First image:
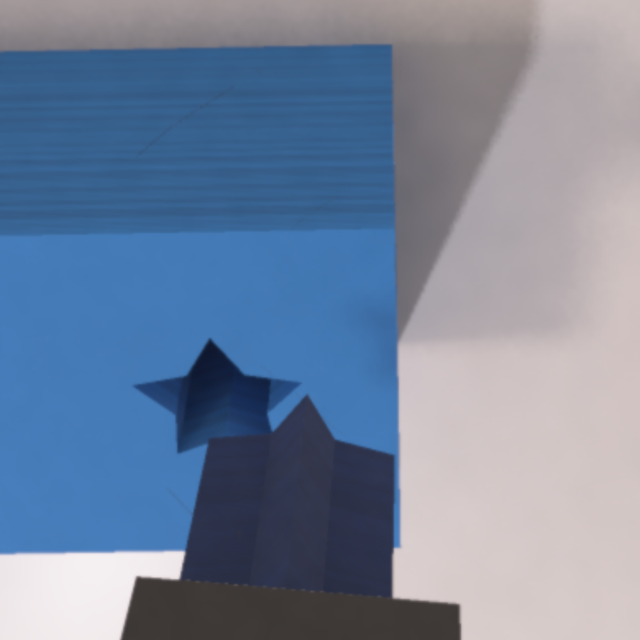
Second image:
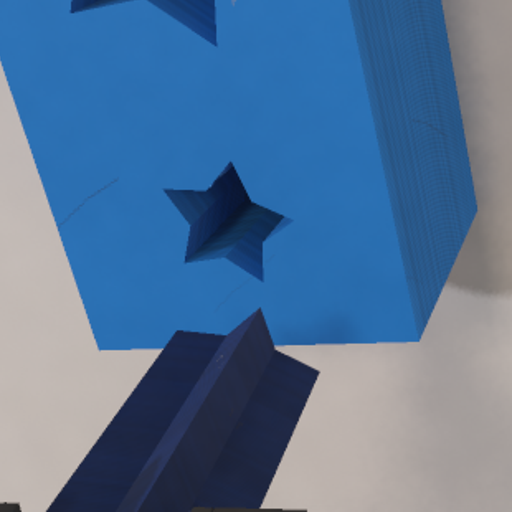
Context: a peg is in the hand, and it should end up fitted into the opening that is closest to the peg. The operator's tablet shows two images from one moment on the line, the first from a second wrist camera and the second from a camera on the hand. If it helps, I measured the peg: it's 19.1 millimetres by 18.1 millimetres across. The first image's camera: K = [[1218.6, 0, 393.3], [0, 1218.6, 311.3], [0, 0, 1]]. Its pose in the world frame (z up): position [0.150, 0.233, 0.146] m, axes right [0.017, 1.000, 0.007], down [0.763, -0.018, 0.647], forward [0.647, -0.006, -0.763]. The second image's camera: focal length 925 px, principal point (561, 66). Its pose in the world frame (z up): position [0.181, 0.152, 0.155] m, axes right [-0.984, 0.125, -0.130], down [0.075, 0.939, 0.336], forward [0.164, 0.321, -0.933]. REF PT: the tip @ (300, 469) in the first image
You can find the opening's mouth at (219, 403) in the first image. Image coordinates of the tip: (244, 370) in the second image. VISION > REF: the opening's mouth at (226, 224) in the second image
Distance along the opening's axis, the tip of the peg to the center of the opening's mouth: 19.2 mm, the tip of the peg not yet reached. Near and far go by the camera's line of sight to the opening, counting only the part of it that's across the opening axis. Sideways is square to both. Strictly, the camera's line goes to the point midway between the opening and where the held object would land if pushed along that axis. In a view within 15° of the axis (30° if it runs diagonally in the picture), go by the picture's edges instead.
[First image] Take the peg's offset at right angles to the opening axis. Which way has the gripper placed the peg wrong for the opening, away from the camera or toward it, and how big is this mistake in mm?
Toward the camera, 11 mm.
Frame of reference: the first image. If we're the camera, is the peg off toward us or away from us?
toward us
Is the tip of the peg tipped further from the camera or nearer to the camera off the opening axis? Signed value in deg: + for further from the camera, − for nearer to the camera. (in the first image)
6
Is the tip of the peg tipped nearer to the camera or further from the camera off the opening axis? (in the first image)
Further
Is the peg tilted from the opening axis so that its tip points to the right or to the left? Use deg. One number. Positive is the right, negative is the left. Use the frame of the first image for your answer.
2
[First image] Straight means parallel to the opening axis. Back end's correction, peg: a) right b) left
a
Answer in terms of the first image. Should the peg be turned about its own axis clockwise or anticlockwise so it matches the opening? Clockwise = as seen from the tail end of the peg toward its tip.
Anticlockwise
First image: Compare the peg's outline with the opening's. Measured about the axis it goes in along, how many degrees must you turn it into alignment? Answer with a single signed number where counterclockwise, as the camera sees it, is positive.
+7 degrees
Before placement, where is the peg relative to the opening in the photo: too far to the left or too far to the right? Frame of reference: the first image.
It's too far to the right.
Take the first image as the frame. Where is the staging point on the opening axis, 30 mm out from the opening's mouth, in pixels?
(189, 611)
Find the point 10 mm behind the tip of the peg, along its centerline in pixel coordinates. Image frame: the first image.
(292, 538)
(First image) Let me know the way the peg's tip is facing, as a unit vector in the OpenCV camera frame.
[0.01, -0.56, 0.83]
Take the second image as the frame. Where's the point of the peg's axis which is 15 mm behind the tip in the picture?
(198, 451)
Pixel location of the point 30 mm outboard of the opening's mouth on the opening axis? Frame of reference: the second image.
(107, 350)
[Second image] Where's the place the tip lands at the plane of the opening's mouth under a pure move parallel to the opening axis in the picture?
(301, 287)
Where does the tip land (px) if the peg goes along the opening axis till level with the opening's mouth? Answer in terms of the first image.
(308, 345)
